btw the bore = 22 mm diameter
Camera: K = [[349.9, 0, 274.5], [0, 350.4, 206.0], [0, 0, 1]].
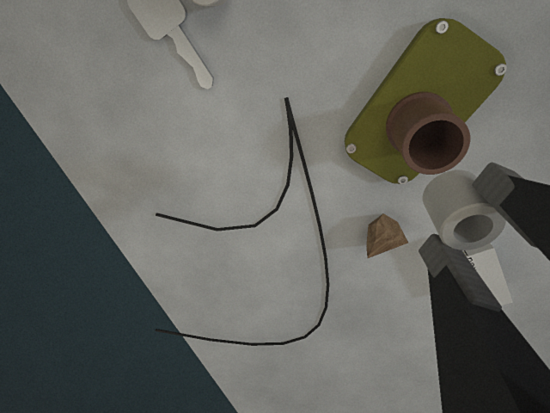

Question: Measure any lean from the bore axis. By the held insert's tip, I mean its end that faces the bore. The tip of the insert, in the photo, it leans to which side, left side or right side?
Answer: left
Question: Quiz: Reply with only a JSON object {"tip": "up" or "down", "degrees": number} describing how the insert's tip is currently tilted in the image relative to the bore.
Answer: {"tip": "up", "degrees": 7}
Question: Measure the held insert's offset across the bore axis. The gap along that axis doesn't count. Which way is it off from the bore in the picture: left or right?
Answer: Left
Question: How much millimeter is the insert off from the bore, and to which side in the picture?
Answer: 5.8 mm to the left
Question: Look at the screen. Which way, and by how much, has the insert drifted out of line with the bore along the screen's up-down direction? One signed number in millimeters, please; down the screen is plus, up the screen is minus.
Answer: +2.0 mm
